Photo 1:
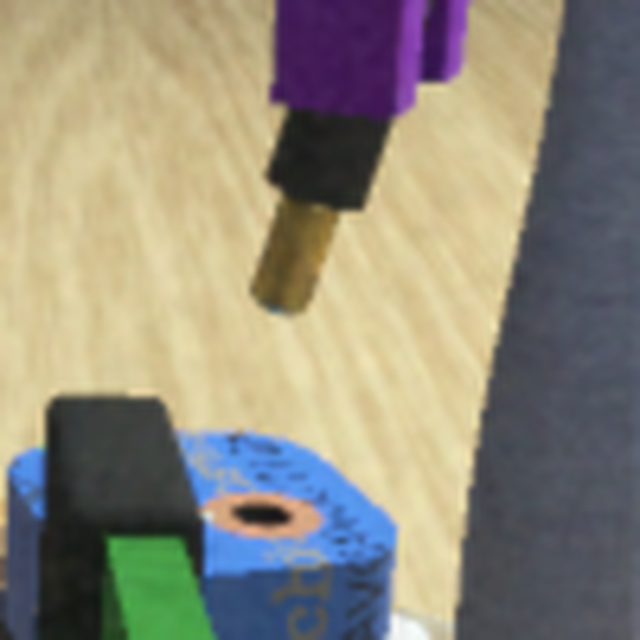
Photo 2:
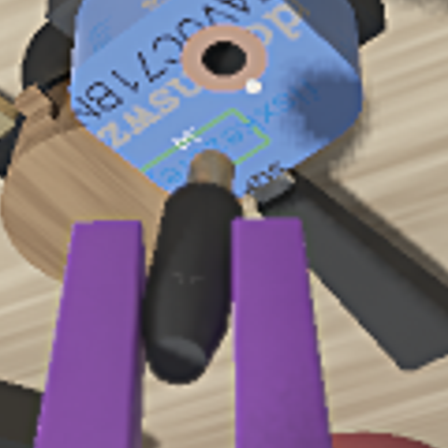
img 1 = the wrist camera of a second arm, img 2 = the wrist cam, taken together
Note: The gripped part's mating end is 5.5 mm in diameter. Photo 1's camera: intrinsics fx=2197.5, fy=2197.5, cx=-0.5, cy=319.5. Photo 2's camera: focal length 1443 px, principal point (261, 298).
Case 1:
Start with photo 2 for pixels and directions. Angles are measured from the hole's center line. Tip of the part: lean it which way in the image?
Left
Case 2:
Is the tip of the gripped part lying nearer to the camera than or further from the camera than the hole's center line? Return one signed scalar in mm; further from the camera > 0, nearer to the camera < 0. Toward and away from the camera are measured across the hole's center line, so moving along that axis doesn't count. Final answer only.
0.5
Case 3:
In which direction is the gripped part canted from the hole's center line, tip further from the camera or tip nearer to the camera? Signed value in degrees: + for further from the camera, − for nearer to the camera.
12.4
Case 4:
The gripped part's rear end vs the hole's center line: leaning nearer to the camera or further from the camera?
Nearer
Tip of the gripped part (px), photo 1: (276, 308)
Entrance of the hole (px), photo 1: (262, 515)
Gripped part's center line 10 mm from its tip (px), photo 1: (310, 203)
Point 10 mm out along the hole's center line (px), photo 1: (269, 411)
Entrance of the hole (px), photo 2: (224, 58)
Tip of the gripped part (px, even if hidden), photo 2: (212, 165)
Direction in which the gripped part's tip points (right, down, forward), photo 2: [0.07, -0.59, 0.81]
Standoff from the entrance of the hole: 19.2 mm
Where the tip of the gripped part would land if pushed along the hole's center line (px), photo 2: (213, 62)
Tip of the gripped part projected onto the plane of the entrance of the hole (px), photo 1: (261, 508)
